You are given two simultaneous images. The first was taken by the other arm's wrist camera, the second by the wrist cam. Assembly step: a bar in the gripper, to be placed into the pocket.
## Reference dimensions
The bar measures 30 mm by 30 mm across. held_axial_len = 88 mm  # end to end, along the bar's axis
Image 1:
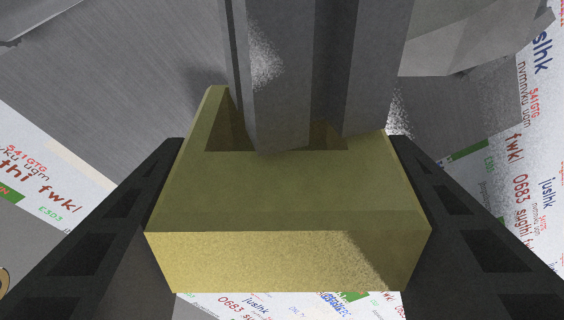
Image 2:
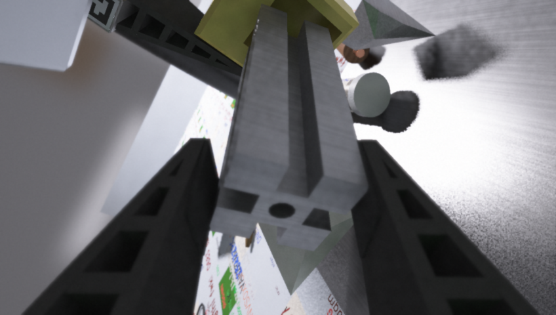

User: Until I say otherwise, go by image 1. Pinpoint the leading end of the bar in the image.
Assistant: (299, 108)

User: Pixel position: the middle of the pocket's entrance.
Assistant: (277, 113)

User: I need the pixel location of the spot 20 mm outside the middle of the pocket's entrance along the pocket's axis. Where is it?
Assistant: (274, 32)

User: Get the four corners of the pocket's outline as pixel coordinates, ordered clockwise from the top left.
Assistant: (225, 87), (330, 85), (348, 150), (203, 151)

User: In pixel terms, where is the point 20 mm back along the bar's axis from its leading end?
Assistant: (301, 25)

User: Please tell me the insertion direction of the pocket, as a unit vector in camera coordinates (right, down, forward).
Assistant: [0.02, 0.78, 0.62]

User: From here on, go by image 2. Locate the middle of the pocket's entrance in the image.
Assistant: (292, 38)

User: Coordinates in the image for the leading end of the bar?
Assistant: (283, 48)

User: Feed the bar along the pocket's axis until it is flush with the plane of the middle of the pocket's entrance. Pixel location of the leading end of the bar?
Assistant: (283, 47)

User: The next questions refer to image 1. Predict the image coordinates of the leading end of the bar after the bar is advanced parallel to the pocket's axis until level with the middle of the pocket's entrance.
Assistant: (299, 113)

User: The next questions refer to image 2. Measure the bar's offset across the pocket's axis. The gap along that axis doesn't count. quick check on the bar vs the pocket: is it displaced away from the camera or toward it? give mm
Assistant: away from the camera, 4.3 mm

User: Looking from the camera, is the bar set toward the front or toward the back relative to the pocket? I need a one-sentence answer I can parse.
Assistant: It is set toward the back.

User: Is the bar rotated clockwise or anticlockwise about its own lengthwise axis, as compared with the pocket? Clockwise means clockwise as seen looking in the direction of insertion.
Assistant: Anticlockwise

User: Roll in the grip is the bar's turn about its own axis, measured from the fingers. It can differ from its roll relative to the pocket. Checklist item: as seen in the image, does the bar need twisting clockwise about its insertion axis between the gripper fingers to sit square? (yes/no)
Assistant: No

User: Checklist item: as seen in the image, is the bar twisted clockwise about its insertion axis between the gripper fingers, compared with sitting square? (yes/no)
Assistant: Yes

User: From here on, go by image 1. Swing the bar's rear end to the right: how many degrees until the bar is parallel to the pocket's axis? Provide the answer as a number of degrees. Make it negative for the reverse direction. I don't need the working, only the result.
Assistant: 0
